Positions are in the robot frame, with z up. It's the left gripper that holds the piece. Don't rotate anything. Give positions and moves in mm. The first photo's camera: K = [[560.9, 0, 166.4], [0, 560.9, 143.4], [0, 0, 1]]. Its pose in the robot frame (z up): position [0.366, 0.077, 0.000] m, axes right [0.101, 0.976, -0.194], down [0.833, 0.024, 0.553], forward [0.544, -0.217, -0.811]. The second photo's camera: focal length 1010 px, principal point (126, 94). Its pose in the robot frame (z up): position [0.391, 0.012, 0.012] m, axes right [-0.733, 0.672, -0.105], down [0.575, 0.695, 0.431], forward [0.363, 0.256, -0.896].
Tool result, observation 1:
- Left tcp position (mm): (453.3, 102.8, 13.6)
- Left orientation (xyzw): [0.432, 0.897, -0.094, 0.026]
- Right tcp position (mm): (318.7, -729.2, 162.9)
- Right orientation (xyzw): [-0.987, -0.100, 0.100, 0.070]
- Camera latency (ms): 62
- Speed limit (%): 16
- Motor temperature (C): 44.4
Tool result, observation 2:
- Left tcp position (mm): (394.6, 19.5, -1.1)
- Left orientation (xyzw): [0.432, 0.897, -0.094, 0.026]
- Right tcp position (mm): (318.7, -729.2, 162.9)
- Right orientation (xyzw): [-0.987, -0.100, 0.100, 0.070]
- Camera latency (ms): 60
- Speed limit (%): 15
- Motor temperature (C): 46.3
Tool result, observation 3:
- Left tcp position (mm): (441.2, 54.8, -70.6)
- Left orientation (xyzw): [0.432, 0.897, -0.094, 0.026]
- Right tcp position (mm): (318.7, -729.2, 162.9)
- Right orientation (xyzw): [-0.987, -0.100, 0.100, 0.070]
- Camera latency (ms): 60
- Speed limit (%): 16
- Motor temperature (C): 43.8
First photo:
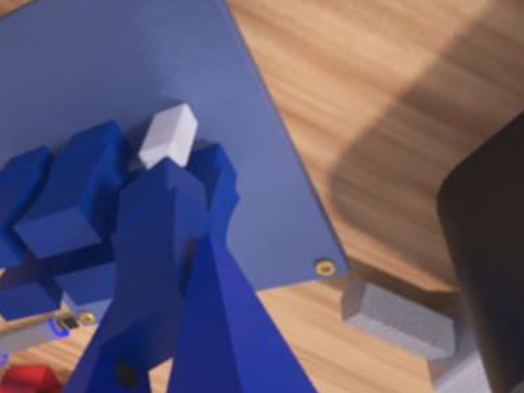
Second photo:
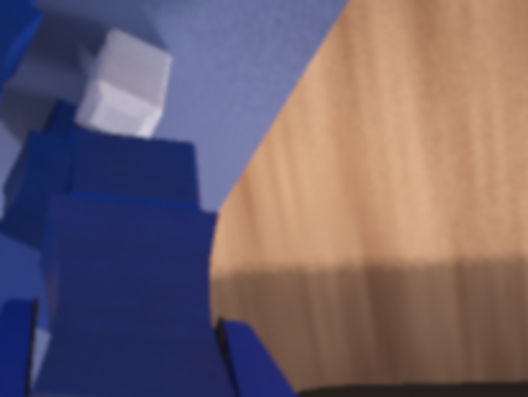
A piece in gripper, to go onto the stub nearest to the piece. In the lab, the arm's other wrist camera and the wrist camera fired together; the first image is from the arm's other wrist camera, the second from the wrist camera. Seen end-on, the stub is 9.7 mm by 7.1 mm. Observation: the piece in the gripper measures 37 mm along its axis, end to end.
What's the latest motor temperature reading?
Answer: 43.8 C

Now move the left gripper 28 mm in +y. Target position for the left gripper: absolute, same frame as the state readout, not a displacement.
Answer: (441.2, 82.8, -70.6)

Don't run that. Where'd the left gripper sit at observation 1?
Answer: (453.3, 102.8, 13.6)
